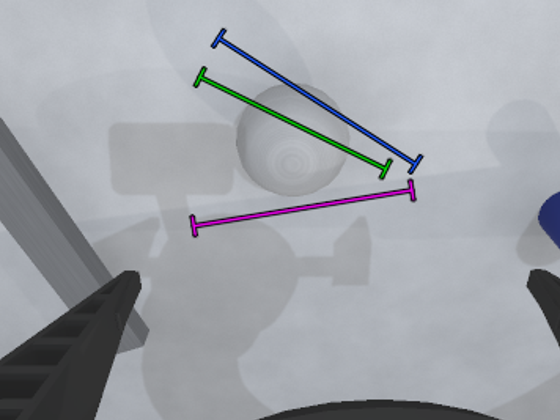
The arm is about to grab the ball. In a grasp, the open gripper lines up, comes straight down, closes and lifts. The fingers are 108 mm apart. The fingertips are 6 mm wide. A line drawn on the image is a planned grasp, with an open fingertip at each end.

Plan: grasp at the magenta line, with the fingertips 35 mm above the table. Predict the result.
The fingers miss it, and close on air.
